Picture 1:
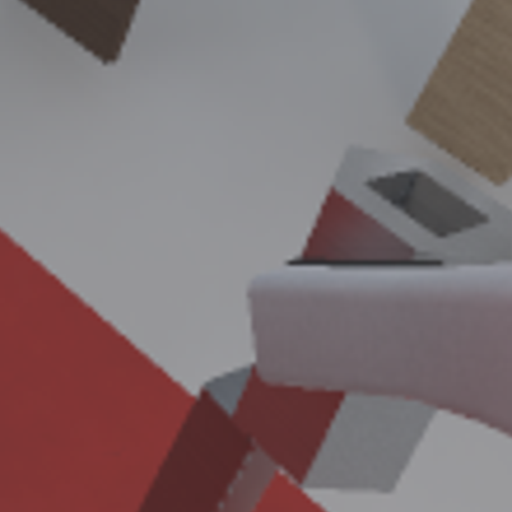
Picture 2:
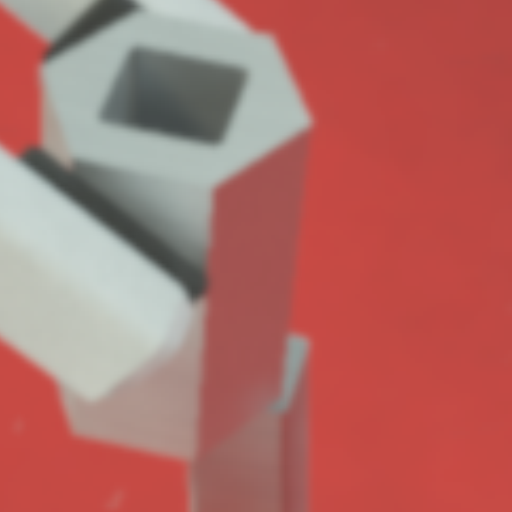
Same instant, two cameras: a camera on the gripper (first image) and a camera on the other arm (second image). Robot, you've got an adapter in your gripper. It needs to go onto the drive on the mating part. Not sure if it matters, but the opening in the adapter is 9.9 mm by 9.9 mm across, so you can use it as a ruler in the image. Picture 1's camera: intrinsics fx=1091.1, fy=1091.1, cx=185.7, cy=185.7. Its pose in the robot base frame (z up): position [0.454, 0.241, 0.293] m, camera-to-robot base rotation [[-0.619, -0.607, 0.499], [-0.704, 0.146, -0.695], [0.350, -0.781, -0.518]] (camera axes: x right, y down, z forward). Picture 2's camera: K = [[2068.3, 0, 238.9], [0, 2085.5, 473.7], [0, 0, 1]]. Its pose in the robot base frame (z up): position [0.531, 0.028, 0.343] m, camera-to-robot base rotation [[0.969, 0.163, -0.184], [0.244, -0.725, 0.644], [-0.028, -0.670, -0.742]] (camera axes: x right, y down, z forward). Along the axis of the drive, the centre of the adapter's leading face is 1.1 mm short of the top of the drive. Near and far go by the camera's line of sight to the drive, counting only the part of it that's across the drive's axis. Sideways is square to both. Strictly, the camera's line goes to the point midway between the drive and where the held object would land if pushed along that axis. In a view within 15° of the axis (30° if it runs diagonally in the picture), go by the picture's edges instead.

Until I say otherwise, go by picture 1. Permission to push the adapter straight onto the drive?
Not yet. Swing the adapter's back end 5° right, pivoting on its lower end. Move the adapter 7.4 mm left. Then slide it straight on.
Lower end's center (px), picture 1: (318, 428)
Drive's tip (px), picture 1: (256, 401)
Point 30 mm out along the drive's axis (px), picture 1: (372, 195)
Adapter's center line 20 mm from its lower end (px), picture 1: (386, 287)
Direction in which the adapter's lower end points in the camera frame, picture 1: [-0.29, 0.83, 0.47]
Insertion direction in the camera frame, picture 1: [-0.35, 0.78, 0.52]
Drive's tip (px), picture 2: (246, 366)
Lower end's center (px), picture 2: (163, 373)
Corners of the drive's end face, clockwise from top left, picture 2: (208, 322), (309, 338), (285, 413), (180, 396)
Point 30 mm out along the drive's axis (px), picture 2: (236, 93)
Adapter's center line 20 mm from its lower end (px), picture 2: (170, 201)
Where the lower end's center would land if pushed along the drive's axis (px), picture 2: (164, 381)
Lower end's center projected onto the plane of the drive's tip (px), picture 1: (314, 434)
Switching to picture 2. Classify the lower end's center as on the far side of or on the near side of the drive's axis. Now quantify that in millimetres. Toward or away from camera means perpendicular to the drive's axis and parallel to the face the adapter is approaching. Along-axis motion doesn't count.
Near side, 1.3 mm
